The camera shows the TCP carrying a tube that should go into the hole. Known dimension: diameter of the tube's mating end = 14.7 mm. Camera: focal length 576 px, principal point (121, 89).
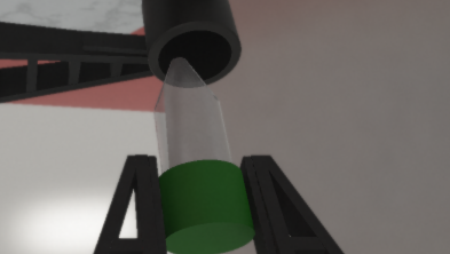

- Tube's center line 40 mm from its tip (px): (206, 224)
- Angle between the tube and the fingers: 12 deg

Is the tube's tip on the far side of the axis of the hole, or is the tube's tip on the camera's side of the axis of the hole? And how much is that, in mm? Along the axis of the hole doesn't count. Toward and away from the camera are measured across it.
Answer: Camera's side, 3 mm
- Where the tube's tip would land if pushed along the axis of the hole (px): (177, 53)
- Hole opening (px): (194, 57)
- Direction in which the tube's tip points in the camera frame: [-0.08, -0.81, 0.57]

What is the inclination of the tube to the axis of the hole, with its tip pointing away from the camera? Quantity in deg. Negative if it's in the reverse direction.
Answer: -7

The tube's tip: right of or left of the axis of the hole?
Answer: Left

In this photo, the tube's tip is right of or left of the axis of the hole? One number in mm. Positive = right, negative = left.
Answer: -4
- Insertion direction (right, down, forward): [-0.06, -0.74, 0.67]
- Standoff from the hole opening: 3 mm
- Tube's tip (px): (178, 62)
